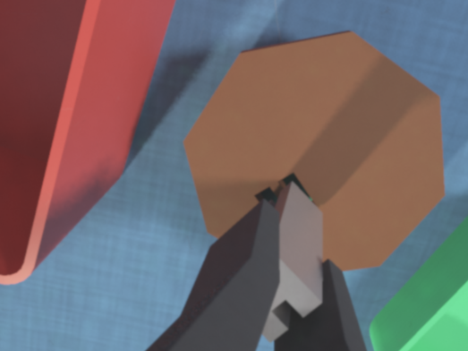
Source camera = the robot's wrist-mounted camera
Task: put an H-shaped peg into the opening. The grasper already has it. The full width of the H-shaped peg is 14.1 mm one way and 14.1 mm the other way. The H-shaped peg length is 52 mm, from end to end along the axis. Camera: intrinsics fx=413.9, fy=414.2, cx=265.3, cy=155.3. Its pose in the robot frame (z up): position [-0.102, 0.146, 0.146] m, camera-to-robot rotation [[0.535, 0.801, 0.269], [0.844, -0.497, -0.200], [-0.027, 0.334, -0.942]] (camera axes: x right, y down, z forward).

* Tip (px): (291, 211)
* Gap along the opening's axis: 2.9 mm
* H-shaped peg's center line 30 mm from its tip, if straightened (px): (294, 265)

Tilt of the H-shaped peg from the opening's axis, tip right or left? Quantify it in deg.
Right, 6 degrees

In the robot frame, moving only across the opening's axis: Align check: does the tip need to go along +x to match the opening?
No

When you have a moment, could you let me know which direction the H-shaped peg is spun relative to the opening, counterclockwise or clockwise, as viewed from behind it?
Counterclockwise

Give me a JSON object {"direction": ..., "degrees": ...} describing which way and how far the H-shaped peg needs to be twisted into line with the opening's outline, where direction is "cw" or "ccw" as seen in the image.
{"direction": "cw", "degrees": 12}

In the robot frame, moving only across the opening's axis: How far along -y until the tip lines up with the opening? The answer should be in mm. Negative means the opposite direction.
0.4
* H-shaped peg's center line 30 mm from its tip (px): (282, 250)
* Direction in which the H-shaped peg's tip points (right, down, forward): [0.14, -0.20, 0.97]

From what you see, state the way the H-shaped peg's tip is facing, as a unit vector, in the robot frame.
[0.18, 0.02, -0.98]

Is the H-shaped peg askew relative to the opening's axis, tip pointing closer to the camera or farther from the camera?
Farther

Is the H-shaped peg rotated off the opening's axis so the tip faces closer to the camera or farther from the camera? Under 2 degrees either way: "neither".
Farther
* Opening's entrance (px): (286, 201)
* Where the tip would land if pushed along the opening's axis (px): (290, 207)

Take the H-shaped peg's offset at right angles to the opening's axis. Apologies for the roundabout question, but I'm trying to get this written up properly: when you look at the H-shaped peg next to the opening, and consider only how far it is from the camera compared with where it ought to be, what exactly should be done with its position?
Move it closer to the camera

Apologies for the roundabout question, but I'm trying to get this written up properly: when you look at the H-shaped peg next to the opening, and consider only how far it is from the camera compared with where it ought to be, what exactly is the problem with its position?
It's too far from the camera

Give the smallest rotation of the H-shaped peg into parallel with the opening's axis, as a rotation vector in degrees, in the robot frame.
[-1, 10, 0]
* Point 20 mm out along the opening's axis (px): (287, 233)
